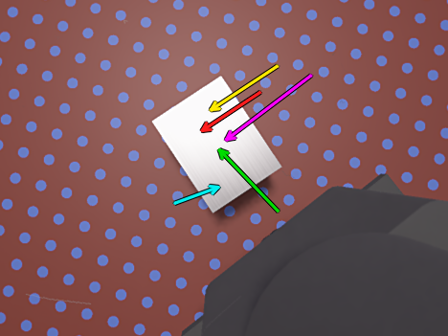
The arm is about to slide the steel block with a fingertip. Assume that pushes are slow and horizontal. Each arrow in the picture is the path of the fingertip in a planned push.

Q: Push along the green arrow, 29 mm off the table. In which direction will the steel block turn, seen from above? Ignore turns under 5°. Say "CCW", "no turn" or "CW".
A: no turn
